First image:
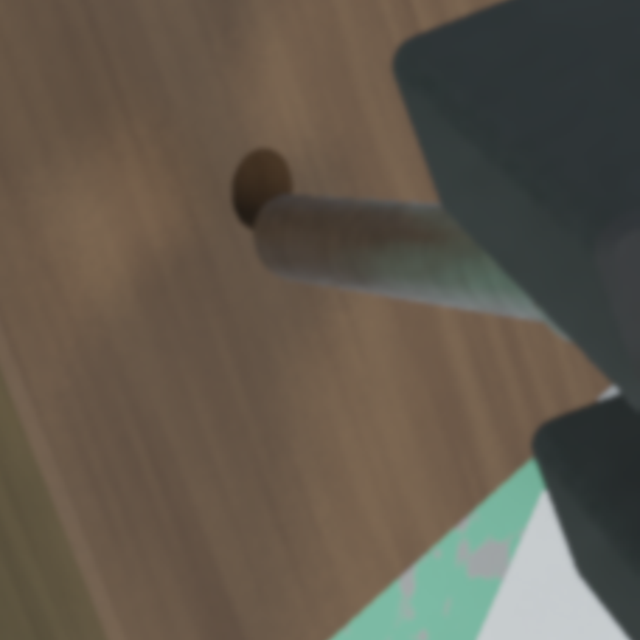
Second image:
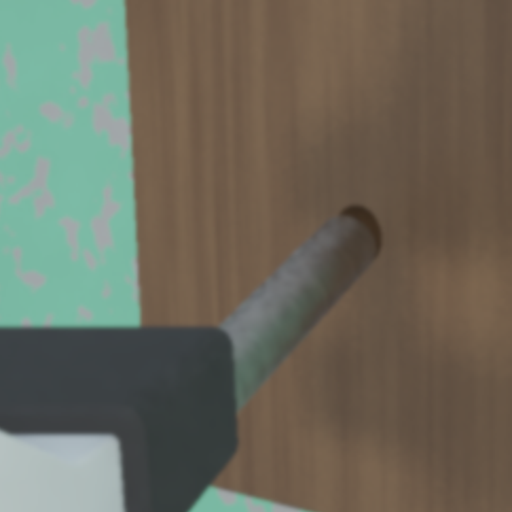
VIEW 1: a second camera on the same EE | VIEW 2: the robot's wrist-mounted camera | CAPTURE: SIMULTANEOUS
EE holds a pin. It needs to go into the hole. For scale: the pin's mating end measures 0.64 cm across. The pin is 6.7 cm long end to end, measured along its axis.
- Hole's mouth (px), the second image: (358, 235)
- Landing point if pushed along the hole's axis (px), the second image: (389, 235)
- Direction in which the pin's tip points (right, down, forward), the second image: [0.26, -0.47, 0.84]
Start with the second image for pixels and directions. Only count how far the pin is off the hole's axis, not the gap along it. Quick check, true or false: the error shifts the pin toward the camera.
True
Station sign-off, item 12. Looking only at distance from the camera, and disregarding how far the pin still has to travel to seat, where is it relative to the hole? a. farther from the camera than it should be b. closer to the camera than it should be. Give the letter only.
b
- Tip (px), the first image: (293, 237)
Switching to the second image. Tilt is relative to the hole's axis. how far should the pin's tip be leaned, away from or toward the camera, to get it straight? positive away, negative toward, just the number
-11°
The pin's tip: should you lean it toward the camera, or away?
toward
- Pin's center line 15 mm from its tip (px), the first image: (392, 248)
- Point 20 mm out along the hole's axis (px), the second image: (225, 262)
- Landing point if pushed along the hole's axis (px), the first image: (226, 222)
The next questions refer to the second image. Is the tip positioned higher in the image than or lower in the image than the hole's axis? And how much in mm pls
0.7 mm lower
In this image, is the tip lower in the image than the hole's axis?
Yes
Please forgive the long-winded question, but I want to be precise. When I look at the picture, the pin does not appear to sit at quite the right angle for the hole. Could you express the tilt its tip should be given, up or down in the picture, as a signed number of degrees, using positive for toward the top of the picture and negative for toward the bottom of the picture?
-19°
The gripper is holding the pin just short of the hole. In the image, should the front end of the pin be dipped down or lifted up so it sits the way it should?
down
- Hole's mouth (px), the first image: (262, 189)
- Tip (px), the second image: (347, 244)
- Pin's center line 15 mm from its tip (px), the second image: (283, 310)
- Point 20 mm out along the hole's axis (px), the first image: (473, 231)
